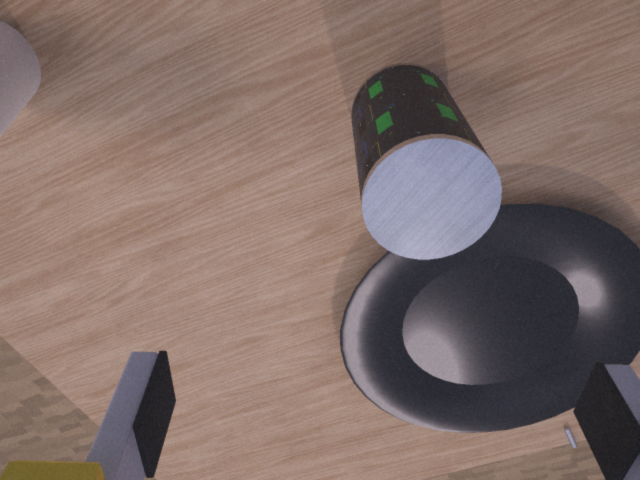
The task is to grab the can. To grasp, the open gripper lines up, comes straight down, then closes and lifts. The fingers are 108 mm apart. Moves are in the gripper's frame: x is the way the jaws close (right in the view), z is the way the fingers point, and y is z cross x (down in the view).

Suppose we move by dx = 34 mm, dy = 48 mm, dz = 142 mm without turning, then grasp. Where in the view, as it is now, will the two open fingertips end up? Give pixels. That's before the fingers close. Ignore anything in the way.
(310, 234) and (510, 240)

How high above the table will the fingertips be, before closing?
103 mm

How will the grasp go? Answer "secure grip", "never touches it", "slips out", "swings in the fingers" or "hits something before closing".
slips out

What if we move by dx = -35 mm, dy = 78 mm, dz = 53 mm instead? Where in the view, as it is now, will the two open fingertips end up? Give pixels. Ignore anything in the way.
(143, 403) and (394, 410)

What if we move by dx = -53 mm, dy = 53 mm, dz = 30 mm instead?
(64, 406) and (359, 414)
